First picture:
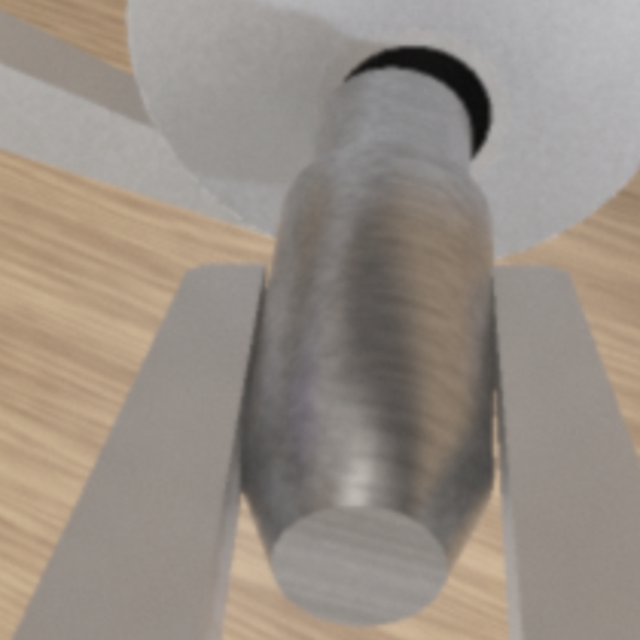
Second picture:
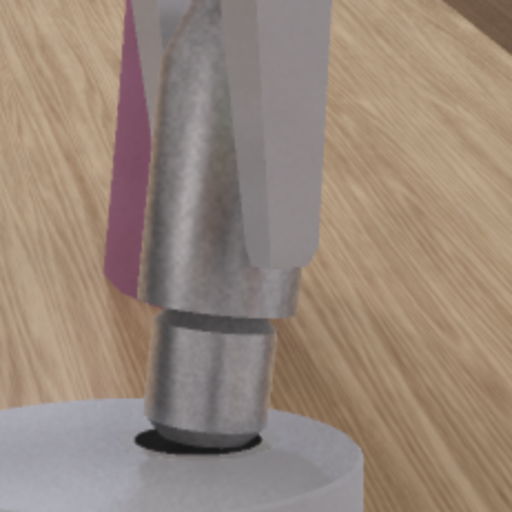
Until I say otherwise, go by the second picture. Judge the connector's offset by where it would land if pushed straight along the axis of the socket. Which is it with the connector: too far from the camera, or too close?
Too close to the camera, 1.5 mm.
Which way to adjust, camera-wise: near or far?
Far.
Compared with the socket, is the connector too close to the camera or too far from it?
Too close
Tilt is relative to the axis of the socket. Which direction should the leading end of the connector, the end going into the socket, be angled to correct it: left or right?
right
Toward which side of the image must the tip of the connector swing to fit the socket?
Right
